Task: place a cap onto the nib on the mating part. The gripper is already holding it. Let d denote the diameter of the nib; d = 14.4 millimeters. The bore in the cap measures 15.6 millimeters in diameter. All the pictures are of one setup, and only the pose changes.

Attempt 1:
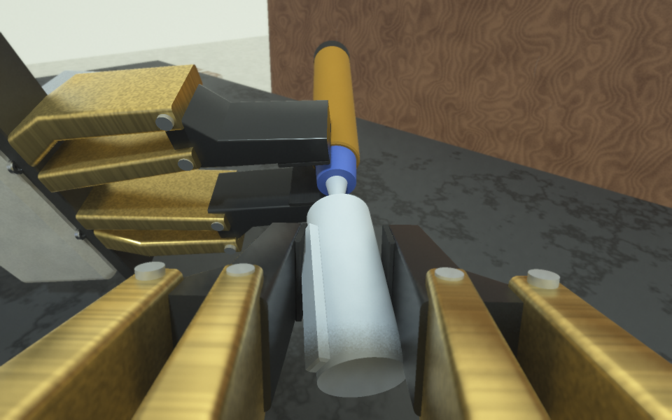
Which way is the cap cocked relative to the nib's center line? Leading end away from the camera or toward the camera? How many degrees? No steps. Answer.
5° away

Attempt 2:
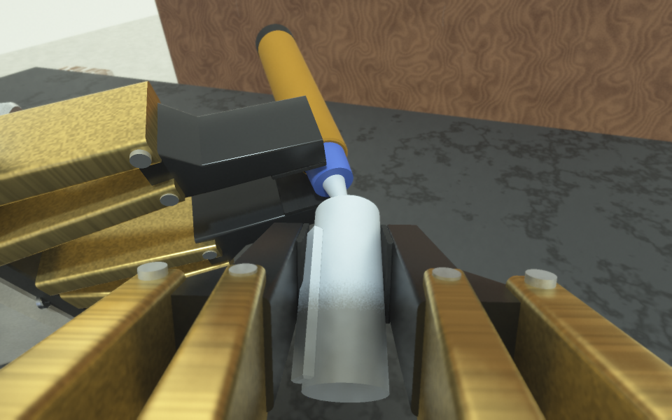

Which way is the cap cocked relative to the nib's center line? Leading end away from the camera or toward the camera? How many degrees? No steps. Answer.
6° away

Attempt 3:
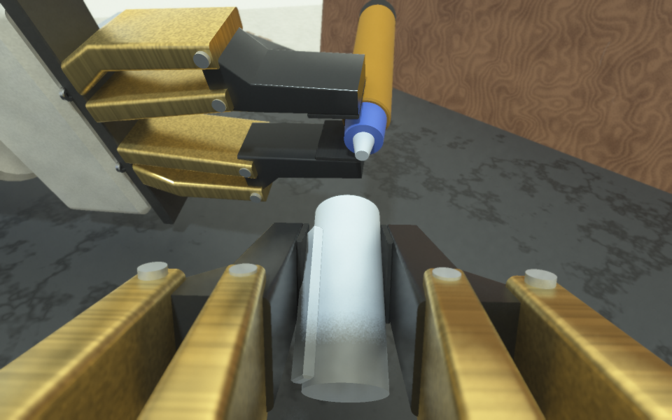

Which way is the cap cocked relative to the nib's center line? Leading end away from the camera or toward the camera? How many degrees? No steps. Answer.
0°
